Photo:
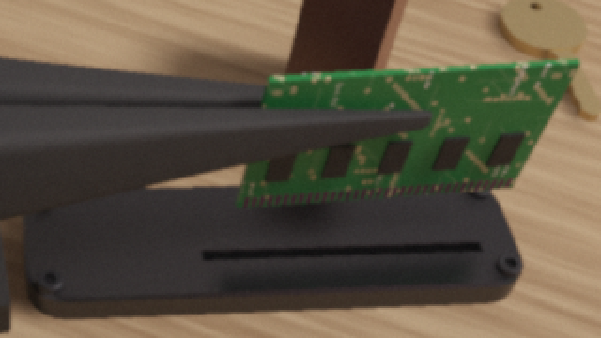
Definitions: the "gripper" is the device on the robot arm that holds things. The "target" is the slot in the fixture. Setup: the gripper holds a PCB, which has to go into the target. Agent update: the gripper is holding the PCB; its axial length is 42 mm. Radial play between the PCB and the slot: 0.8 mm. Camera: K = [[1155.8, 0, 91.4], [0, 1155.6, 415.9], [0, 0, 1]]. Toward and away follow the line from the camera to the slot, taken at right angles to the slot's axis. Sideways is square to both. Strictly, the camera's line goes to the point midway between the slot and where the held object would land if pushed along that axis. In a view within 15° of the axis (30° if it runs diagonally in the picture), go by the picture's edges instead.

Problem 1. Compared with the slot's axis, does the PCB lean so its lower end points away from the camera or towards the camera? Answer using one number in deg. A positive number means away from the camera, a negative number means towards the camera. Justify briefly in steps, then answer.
If it were straight, the PCB would be seen about 48° from end-on
It's seen about 44° from end-on
Its top leans 48 - 44 = 4° towards the camera, so its lower end points away from the camera
Answer: +4

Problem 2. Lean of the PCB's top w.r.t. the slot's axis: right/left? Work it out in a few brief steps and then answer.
Lower end at (375, 196)
30 mm back along its center line: (411, 108)
If it were straight, that would be at (409, 101)
The difference has a component of 3.9 px right
At about 4.44 px/mm, that's 3.9 / 4.44 = 0.9 mm
Its top leans asin(0.9 / 30) = 2° that way, so its lower end points left
Answer: Right

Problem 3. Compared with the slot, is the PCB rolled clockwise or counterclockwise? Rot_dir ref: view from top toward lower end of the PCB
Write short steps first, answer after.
Across its lower end, its midline runs from (241, 205) to (505, 186)
Matched to the slot, that would run from (240, 200) to (507, 192)
So it's rolled about 3° counterclockwise
Answer: Counterclockwise

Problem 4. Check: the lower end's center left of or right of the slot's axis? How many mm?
3.0 mm right

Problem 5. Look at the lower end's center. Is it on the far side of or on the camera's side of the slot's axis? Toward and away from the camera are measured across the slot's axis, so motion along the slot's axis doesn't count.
Far side

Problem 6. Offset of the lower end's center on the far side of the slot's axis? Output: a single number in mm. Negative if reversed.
+8.2

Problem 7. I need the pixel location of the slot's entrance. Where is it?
(343, 250)

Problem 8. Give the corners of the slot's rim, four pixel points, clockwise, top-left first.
(201, 250), (479, 241), (483, 250), (203, 260)

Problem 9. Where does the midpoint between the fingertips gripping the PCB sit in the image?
(427, 113)

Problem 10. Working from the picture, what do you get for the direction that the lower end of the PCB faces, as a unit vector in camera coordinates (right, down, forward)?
[-0.06, 0.50, 0.86]

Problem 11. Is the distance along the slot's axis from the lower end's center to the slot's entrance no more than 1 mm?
No

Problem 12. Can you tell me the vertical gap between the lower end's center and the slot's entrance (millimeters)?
13.2

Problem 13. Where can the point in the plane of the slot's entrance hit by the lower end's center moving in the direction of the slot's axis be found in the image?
(362, 232)
